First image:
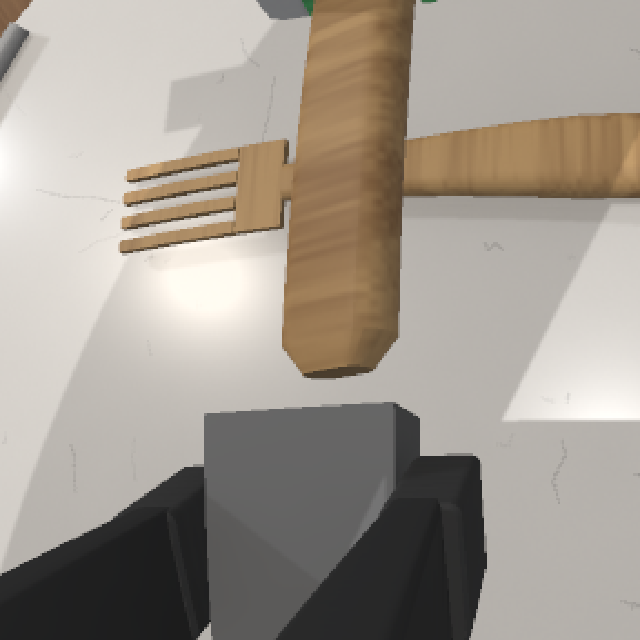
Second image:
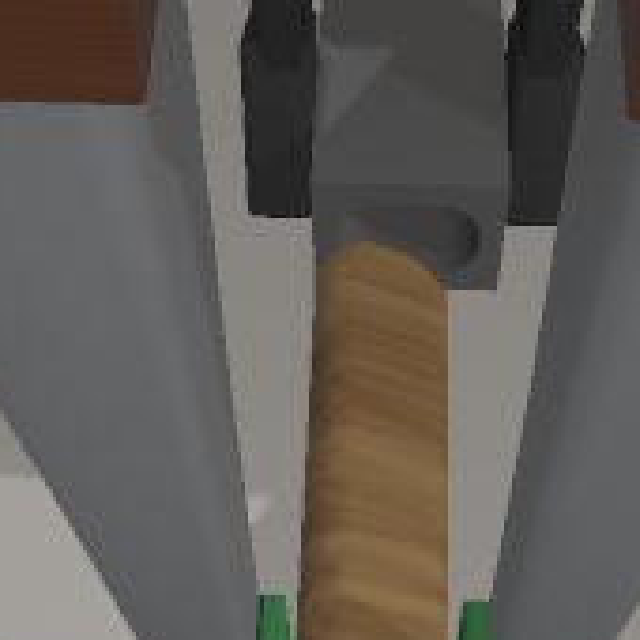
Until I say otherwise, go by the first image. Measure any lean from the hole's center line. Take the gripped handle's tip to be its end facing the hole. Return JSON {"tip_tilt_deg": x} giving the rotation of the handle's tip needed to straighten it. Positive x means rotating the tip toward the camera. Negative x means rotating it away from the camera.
{"tip_tilt_deg": -2}

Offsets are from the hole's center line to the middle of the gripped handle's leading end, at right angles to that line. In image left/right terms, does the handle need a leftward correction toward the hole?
Yes

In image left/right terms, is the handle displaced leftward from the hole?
No

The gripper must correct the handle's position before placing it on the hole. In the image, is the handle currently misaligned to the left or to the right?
To the right

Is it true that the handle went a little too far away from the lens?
No

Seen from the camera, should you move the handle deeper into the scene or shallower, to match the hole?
Deeper
